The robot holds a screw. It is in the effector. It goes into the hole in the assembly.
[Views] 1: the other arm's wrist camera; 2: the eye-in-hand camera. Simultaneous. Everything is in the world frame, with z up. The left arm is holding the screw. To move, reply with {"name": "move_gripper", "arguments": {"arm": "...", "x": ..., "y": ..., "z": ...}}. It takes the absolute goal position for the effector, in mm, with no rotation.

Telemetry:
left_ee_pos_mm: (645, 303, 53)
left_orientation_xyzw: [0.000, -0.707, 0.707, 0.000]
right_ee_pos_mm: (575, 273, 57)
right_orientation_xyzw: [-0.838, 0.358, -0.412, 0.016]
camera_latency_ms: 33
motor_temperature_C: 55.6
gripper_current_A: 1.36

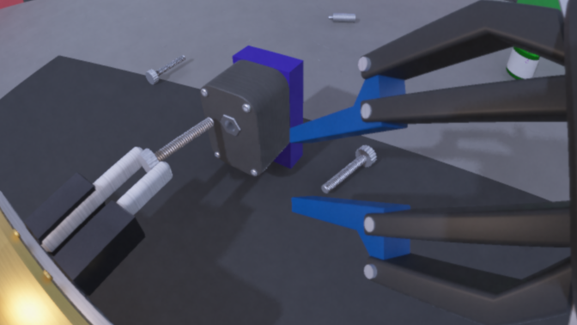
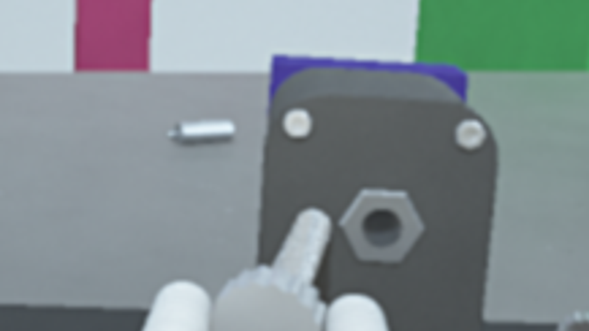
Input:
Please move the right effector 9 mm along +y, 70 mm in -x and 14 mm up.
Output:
{"name": "move_gripper", "arguments": {"arm": "right", "x": 505, "y": 282, "z": 71}}
